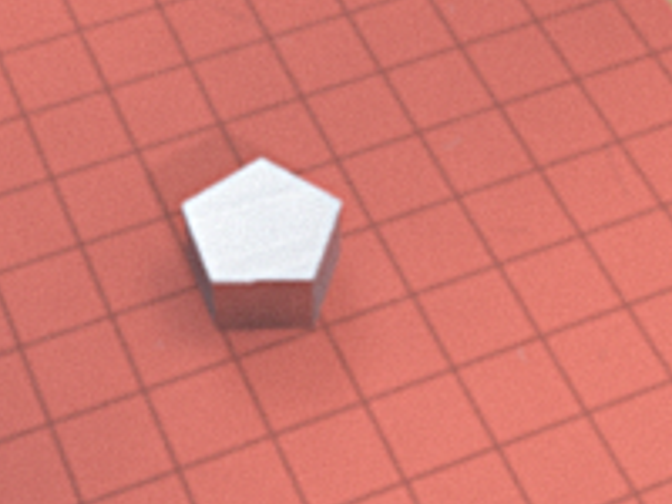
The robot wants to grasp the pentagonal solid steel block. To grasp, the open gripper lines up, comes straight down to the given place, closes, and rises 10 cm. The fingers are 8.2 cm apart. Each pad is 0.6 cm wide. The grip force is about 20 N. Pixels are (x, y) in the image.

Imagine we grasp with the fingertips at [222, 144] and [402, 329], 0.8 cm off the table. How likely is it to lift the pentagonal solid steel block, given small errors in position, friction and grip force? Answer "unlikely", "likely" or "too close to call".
too close to call
